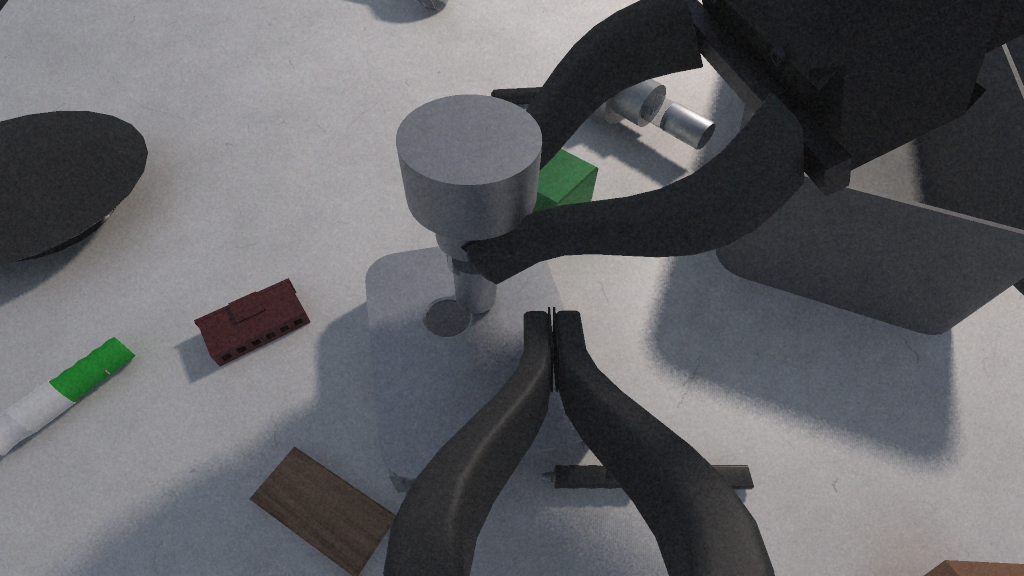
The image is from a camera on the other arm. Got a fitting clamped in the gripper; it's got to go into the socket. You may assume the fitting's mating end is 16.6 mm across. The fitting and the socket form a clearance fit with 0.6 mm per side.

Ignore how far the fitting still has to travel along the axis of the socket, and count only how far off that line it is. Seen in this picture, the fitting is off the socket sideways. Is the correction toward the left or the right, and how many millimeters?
Toward the left, 12 mm

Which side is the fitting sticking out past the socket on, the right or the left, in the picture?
right

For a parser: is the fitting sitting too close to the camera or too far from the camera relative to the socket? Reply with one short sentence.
It is too far from the camera.

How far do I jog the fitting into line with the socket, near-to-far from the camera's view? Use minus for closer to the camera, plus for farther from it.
-7 mm
